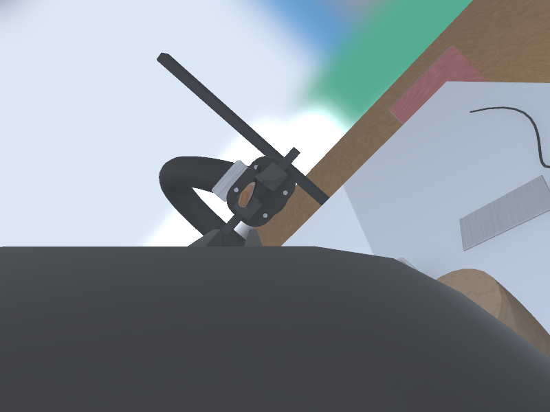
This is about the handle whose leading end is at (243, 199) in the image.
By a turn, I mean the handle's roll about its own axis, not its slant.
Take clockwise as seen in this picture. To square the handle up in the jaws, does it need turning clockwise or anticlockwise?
Clockwise
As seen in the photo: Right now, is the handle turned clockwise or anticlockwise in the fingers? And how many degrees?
25° anticlockwise
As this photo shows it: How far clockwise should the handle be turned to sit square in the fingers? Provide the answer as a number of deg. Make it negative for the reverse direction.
25
